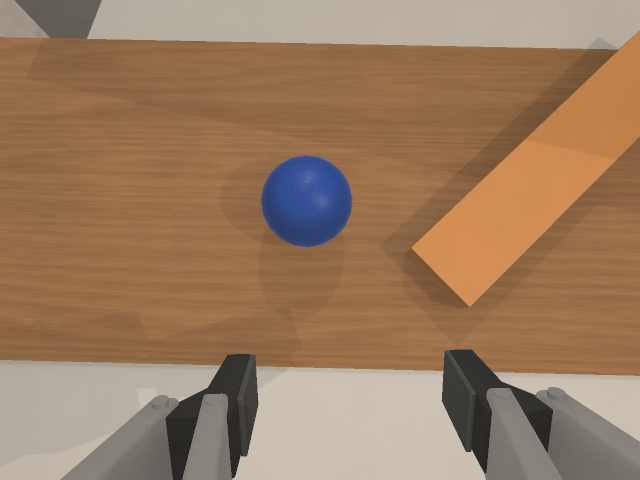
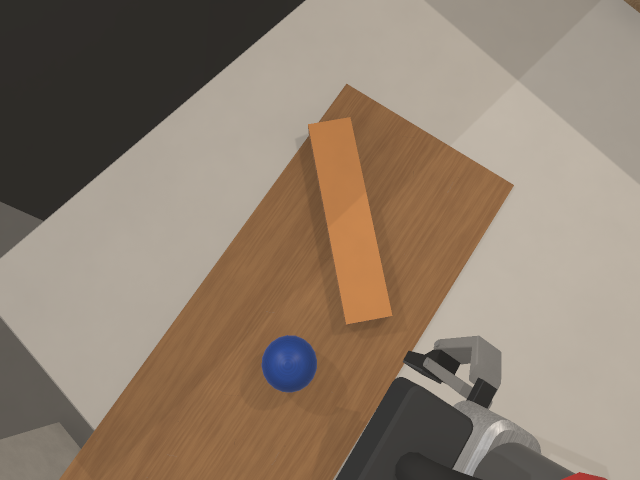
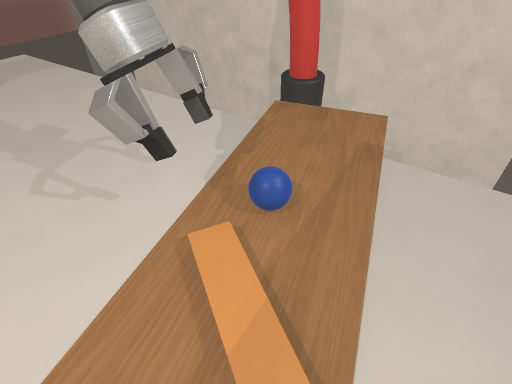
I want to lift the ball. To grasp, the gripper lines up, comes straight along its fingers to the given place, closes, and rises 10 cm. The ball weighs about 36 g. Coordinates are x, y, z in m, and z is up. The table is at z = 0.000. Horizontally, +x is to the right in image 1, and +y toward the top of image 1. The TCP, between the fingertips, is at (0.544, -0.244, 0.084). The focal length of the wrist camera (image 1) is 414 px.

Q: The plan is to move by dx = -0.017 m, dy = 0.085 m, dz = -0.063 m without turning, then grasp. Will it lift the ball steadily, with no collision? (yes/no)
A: yes

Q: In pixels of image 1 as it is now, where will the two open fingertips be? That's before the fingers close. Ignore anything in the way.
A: (246, 200) and (368, 198)
